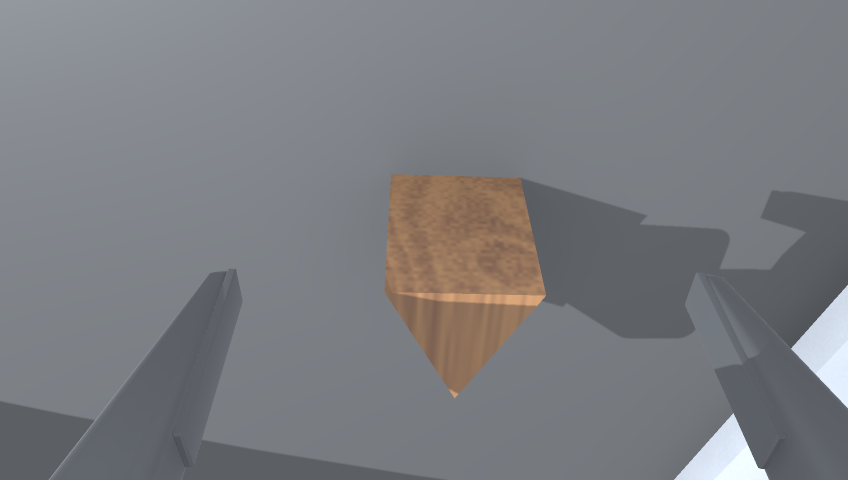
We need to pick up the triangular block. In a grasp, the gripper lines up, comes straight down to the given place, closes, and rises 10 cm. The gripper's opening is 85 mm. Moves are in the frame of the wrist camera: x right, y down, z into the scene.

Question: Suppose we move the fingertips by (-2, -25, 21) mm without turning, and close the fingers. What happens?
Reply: The fingers miss it, and close on air.

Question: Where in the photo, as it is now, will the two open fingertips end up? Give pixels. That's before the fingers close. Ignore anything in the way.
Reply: (256, 162) and (641, 166)

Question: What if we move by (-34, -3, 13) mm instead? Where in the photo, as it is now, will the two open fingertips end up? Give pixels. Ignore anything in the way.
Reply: (96, 267) and (503, 270)

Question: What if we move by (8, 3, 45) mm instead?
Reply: (320, 285) and (650, 287)
